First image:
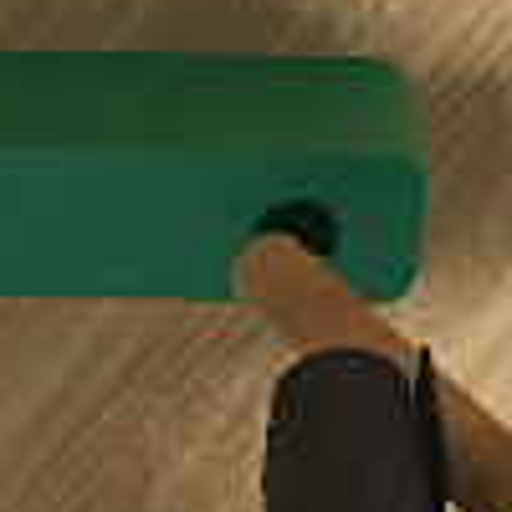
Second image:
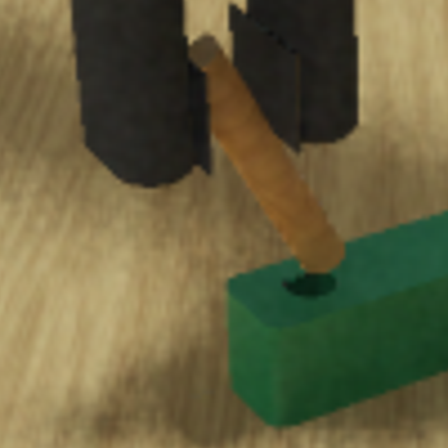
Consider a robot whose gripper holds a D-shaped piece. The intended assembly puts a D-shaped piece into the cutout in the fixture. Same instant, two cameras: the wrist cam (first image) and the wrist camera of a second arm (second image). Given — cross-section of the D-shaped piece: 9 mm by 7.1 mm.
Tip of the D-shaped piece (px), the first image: [265, 268]
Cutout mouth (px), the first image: [296, 236]
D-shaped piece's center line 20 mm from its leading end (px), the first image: [365, 359]
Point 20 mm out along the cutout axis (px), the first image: [309, 346]
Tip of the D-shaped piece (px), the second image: [323, 254]
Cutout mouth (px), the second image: [310, 282]
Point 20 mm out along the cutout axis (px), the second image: [308, 188]
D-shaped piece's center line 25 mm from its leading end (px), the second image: [268, 169]
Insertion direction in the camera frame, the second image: [-0.07, 0.82, 0.56]
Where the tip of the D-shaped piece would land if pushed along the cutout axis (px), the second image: [323, 273]
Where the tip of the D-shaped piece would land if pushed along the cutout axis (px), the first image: [263, 246]
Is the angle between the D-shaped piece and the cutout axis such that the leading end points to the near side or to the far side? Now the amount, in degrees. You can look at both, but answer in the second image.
Far side, 18°
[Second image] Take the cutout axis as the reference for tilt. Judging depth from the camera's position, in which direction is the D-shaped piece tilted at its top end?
Toward the camera's position
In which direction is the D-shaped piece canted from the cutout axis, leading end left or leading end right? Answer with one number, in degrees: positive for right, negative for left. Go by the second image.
22
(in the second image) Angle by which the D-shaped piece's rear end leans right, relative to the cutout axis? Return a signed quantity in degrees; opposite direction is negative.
-22
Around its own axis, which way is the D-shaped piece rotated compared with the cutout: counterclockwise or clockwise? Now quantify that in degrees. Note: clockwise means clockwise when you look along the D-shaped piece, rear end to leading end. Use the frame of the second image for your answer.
Clockwise, 1°
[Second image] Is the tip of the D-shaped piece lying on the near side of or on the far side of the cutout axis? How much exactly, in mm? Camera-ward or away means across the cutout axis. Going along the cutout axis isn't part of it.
Far side, 3 mm
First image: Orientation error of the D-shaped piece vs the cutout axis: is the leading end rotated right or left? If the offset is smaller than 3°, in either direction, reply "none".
Left
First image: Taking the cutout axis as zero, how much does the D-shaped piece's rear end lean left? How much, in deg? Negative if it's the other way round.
-28
